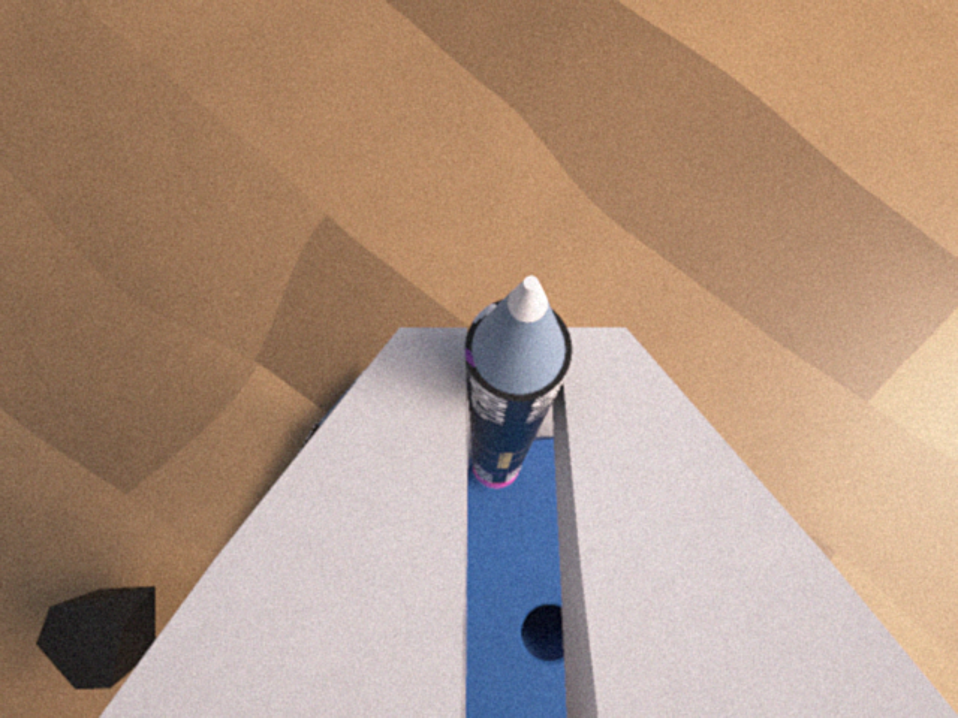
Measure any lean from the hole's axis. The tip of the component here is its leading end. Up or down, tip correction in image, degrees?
Up 9°

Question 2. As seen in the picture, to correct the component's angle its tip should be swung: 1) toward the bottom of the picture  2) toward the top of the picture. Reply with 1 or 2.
2

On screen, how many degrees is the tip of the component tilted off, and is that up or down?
9°, down

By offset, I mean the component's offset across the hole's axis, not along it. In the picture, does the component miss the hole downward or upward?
It misses upward in the picture.

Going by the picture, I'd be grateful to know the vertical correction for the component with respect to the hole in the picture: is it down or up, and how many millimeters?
Down, 29.8 mm

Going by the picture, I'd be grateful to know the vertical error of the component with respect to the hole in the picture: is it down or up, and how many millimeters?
Up, 29.8 mm

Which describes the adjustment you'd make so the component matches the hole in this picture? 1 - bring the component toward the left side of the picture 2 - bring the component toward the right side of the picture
2
